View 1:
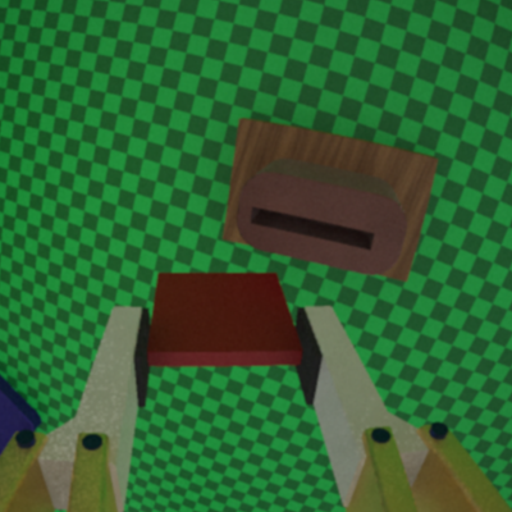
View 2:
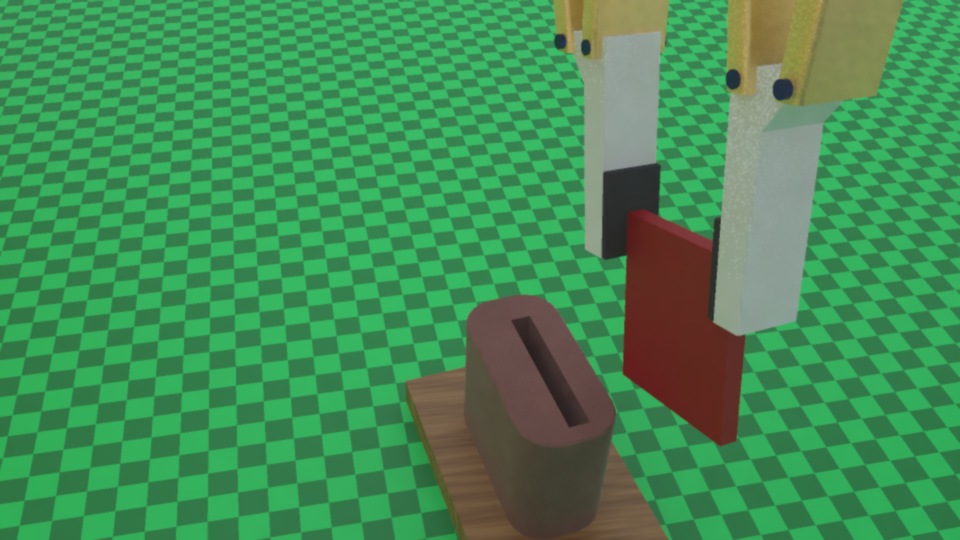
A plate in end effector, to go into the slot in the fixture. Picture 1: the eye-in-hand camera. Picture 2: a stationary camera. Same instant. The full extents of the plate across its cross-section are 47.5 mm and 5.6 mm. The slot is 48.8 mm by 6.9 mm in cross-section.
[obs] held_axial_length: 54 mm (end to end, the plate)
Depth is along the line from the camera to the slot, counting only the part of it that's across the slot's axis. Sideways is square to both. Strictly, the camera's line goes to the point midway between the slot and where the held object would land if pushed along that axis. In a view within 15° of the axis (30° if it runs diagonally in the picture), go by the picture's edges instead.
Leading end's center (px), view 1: (217, 278)
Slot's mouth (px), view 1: (311, 228)
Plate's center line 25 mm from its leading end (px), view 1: (220, 310)
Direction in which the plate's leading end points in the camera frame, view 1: [0.00, -0.45, 0.89]
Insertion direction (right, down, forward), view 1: [0.32, -0.34, 0.88]
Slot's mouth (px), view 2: (548, 368)
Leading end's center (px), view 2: (675, 406)
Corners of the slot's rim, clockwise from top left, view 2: (510, 320), (529, 315), (590, 422), (569, 427)
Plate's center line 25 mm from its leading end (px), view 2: (679, 328)
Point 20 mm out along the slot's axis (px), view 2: (553, 322)
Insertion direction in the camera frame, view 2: [-0.03, 0.76, 0.65]
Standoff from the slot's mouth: 8 mm
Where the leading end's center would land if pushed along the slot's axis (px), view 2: (671, 423)
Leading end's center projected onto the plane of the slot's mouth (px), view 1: (222, 271)

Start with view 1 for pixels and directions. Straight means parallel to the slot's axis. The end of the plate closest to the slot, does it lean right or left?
It leans left.

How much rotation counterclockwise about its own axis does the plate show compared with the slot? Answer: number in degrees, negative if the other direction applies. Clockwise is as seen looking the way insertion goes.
6

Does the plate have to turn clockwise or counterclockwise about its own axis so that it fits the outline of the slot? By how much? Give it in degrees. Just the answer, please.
Clockwise, 6°

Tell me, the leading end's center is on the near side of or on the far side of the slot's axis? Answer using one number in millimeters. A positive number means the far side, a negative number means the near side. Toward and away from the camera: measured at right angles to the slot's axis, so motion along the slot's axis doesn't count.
36

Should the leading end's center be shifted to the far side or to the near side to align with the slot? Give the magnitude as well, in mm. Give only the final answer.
Near side, 36 mm

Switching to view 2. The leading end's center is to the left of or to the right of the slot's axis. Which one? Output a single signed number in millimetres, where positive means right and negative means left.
40

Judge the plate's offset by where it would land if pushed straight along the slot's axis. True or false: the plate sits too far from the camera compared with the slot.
False

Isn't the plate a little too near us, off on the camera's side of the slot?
Yes
